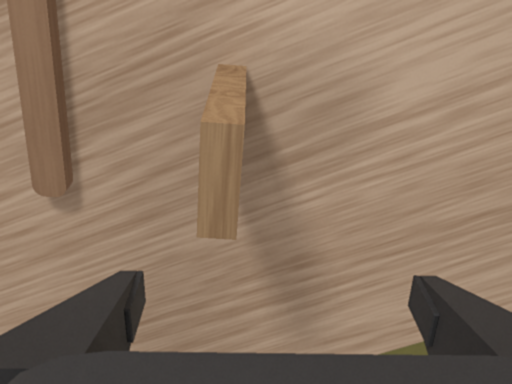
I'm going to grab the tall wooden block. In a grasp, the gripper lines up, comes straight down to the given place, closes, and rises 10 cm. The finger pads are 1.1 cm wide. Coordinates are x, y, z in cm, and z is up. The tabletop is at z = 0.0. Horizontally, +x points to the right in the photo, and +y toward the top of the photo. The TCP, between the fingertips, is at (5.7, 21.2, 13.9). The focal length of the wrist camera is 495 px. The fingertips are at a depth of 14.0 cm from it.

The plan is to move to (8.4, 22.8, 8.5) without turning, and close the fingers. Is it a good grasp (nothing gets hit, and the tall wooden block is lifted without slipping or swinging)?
No.

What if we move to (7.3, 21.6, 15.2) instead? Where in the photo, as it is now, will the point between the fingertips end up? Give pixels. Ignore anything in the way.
(342, 305)

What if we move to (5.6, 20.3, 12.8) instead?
(272, 290)
